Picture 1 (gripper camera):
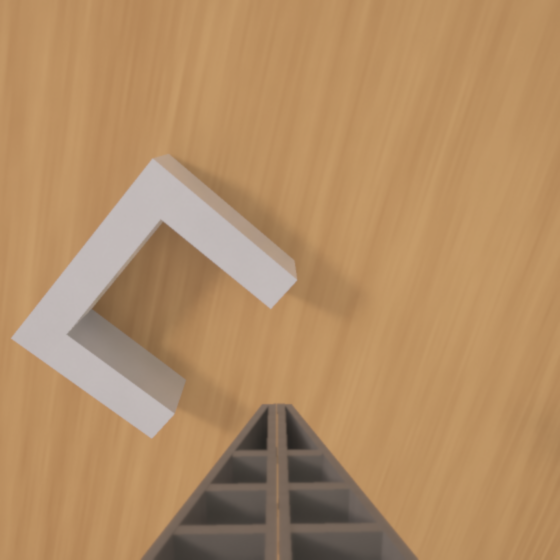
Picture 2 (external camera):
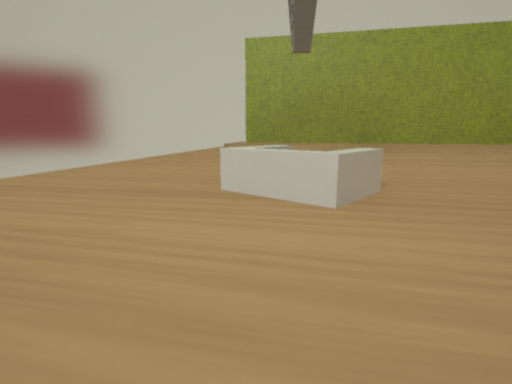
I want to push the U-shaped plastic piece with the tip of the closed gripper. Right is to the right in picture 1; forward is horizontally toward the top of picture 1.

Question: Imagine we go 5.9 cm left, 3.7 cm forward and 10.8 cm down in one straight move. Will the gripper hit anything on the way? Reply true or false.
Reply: true
